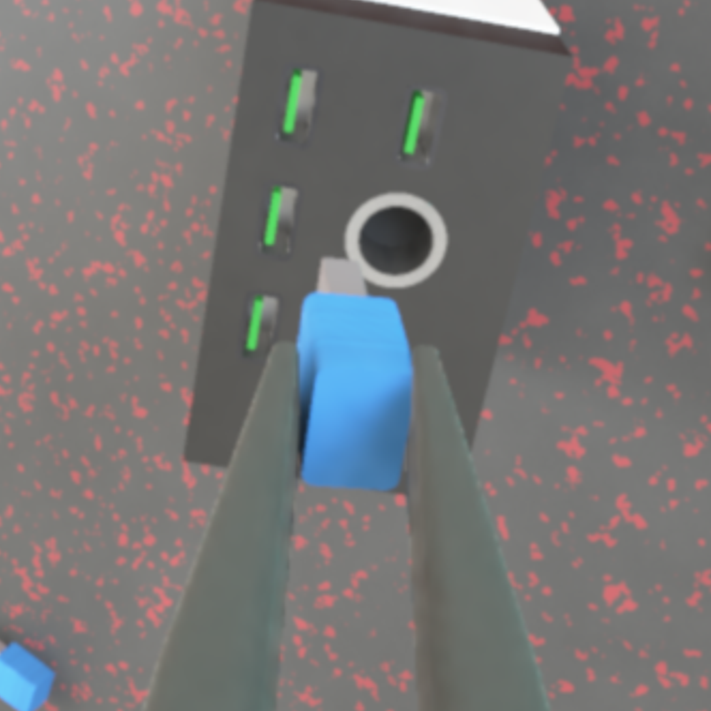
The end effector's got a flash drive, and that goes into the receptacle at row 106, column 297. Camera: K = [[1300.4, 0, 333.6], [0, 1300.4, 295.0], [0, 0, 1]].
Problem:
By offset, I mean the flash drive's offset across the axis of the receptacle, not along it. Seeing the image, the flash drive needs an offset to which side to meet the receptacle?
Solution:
The left
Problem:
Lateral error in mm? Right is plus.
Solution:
6.5 mm
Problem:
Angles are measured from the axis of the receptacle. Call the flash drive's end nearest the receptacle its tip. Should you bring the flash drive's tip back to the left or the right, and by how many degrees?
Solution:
The right, 5°
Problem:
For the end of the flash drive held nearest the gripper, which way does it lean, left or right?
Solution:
right
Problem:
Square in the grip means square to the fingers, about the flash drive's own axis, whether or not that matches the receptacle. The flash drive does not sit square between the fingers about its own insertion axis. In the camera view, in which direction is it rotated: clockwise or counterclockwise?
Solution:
Clockwise
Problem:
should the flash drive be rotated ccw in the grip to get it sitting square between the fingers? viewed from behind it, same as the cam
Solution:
yes
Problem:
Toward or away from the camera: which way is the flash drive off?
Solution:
Away from the camera
